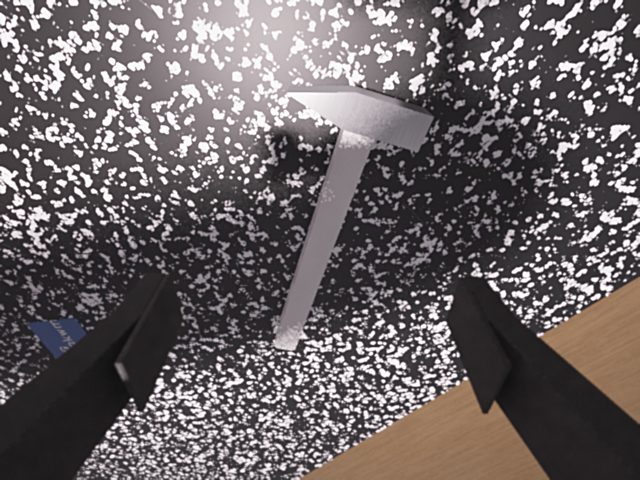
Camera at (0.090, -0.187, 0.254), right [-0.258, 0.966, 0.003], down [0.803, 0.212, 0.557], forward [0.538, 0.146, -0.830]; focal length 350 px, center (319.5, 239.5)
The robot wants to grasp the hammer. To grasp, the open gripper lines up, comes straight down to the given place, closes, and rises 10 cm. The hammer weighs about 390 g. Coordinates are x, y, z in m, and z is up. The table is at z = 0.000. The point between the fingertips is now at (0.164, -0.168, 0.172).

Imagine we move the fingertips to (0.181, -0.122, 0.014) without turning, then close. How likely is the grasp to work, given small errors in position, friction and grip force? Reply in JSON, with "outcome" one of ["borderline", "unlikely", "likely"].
{"outcome": "likely"}
